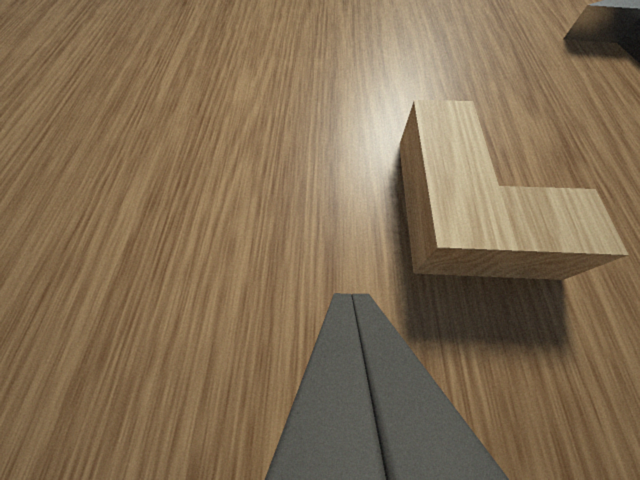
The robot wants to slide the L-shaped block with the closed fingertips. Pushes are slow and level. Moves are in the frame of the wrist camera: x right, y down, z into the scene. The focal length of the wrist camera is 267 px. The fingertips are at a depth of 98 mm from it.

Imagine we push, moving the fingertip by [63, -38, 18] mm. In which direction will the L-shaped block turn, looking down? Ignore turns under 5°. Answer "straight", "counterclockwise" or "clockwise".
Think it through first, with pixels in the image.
The push goes from [350, 301] to [490, 203].
In the image, it goes mostly right.
The center of mass is at [470, 199].
The push's line passes below the center of mass.
Pushing right, below the center of mass, turns it counterclockwise.
Answer: counterclockwise
